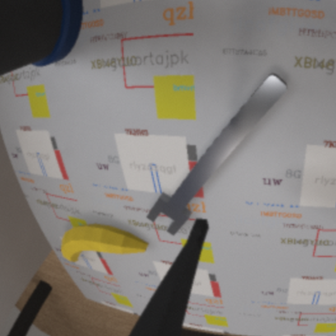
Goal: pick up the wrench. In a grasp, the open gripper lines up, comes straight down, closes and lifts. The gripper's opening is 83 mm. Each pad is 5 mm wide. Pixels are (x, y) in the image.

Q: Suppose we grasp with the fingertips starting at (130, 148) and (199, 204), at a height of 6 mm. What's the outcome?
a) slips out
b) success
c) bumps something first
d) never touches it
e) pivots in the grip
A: b
